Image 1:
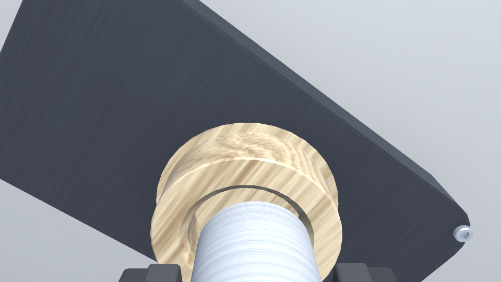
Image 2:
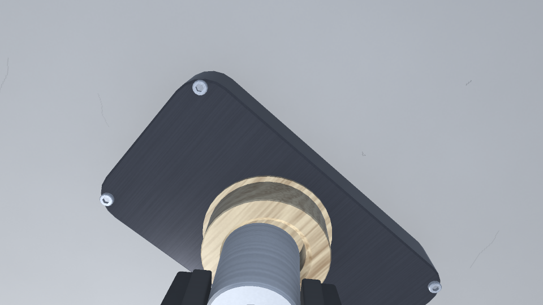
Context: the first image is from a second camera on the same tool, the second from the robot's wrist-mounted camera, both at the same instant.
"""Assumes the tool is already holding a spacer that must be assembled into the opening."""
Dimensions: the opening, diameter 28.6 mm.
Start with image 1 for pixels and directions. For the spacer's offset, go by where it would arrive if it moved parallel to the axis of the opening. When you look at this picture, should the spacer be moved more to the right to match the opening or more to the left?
left

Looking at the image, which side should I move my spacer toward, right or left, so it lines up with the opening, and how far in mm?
Left, 2 mm

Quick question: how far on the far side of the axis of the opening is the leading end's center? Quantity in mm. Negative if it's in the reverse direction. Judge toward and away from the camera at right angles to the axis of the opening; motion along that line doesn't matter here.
1

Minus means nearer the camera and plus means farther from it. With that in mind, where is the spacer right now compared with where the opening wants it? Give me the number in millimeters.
+1 mm

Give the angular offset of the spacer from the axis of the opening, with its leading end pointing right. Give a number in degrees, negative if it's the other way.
-1.4

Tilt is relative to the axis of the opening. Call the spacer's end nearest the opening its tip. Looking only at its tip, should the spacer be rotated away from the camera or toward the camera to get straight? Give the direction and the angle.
Toward the camera, 2.6°

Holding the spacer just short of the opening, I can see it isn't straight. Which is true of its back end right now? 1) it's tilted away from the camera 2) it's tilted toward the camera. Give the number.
2

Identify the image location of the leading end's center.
(254, 250)

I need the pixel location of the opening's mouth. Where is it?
(246, 243)

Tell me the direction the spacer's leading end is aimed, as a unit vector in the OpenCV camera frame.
[-0.02, -0.38, 0.93]

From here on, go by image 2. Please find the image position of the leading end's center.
(260, 255)

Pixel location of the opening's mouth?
(265, 258)

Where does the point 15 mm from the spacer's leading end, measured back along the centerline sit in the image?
(256, 285)

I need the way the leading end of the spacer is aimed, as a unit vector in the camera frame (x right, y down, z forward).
[0.06, -0.39, 0.92]

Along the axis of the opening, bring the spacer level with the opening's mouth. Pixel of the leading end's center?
(260, 254)

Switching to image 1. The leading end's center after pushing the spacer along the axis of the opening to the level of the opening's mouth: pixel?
(254, 247)

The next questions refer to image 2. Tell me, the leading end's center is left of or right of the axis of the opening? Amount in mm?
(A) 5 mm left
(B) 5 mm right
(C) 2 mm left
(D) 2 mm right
C

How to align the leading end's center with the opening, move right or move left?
right
